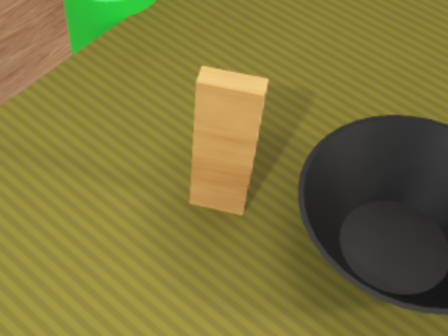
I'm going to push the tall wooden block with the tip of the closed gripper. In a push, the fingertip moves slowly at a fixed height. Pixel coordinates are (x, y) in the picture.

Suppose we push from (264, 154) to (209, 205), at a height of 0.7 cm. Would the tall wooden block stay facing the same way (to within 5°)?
No.
